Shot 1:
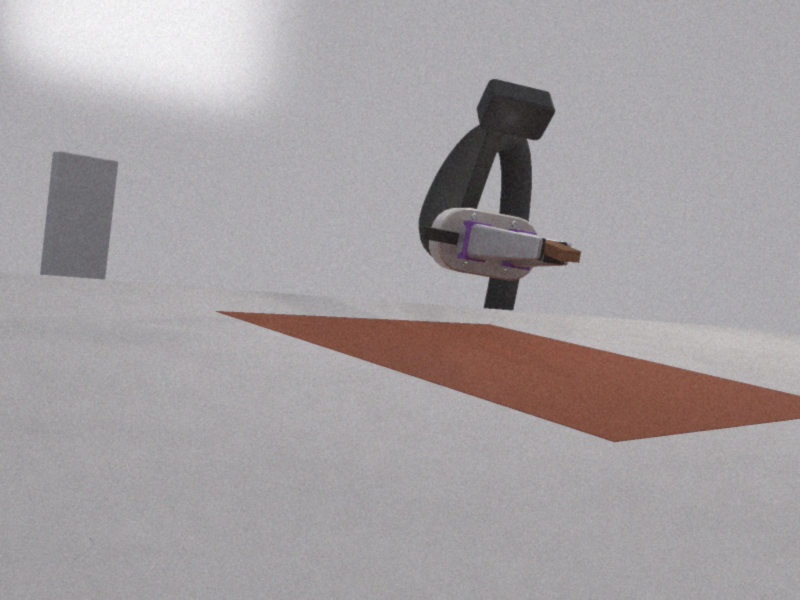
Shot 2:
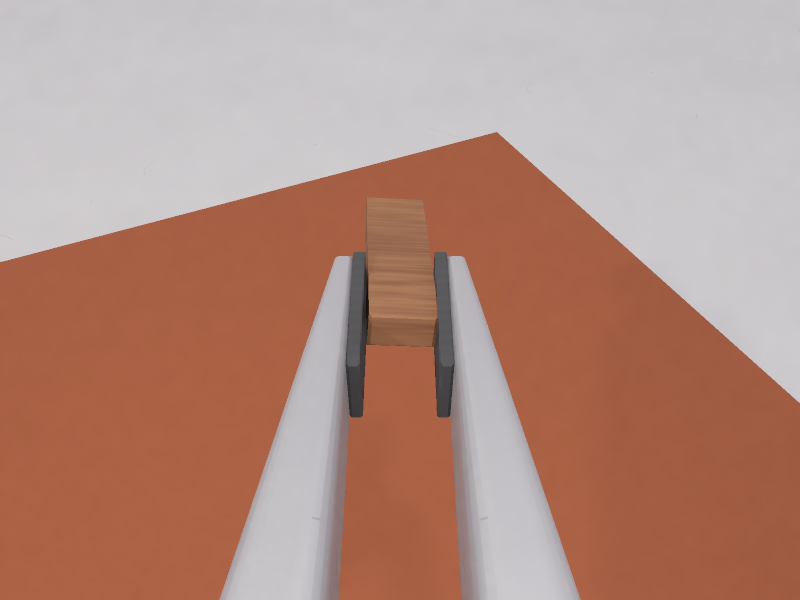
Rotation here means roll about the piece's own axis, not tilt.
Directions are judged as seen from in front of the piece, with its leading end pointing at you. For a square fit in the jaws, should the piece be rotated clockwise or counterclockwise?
Clockwise
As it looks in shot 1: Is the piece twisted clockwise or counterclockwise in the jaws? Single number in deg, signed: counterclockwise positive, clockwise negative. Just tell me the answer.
5
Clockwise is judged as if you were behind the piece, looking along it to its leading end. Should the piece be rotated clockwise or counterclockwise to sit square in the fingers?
Counterclockwise
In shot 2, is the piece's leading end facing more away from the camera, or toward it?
Away
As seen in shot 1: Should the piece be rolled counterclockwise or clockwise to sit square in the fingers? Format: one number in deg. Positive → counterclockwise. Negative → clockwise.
-5
